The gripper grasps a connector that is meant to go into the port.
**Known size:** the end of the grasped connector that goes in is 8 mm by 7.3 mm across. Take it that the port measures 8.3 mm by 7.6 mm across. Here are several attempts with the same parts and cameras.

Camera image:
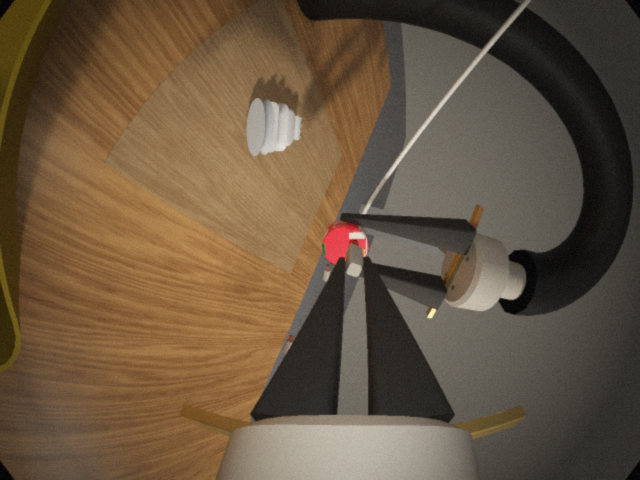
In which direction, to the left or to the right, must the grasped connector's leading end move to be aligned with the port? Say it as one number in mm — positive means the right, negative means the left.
-0.1
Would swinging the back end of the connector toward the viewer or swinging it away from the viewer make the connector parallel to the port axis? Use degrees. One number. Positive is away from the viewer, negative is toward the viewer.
0
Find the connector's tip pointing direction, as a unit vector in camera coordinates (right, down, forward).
[0.11, -0.43, 0.90]

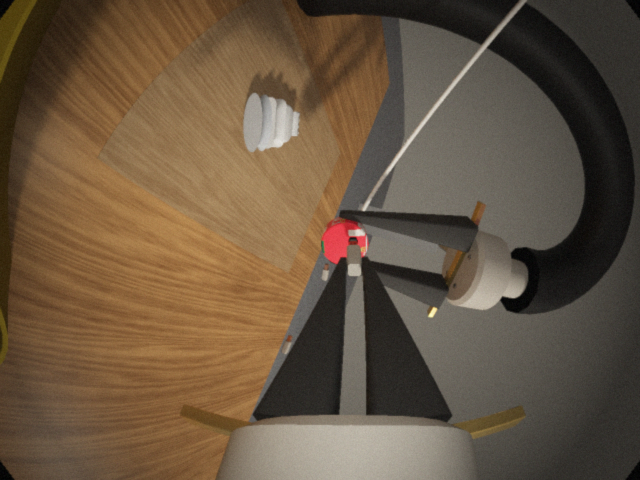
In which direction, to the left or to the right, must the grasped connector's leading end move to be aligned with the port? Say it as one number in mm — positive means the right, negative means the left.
0.0
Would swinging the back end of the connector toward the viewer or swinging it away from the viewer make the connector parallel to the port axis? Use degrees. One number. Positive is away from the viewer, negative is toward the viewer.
0
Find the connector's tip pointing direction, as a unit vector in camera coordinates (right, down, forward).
[0.10, -0.42, 0.90]
